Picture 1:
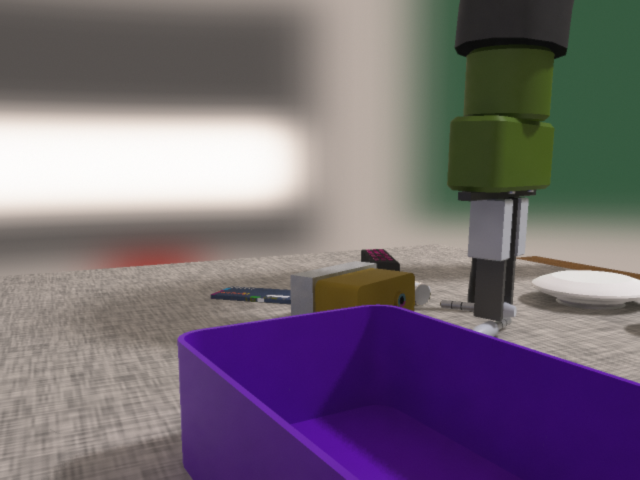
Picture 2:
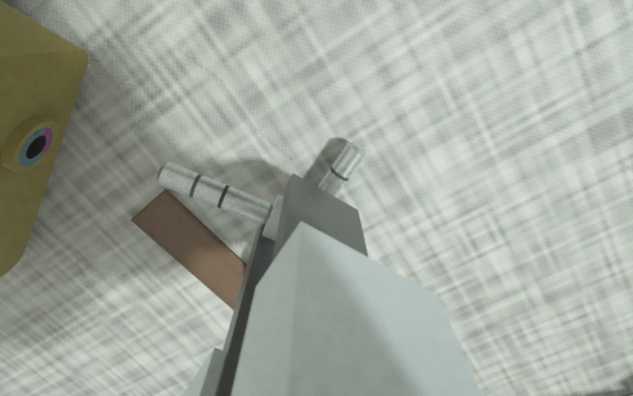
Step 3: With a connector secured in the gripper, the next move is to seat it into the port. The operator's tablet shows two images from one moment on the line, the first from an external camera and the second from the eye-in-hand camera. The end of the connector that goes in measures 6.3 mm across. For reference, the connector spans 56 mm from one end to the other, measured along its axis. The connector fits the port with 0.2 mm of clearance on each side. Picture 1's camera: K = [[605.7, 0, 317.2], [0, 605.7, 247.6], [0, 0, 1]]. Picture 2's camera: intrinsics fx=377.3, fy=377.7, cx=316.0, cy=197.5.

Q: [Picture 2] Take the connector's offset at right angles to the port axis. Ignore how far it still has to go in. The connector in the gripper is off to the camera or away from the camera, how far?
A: To the camera, 5 mm.

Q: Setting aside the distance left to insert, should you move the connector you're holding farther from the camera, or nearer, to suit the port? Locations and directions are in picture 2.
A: Farther

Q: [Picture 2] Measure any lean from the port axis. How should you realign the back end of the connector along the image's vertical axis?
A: Tilt it down

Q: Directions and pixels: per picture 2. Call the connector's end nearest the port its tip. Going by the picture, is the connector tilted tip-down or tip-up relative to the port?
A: tip-down

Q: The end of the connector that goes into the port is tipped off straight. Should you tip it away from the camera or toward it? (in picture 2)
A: toward

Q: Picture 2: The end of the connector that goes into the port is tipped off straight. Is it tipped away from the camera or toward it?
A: away
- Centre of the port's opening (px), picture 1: (401, 300)
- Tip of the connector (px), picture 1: (440, 303)
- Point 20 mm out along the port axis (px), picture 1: (423, 303)
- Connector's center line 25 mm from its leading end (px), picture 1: (472, 307)
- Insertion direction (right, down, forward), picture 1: [-0.77, -0.08, 0.64]
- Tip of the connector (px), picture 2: (160, 171)
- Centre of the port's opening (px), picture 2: (36, 147)
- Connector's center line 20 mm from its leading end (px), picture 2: (234, 201)
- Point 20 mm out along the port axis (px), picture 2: (112, 186)
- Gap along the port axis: 29 mm
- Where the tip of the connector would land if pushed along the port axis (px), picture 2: (49, 111)
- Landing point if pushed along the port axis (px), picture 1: (408, 298)
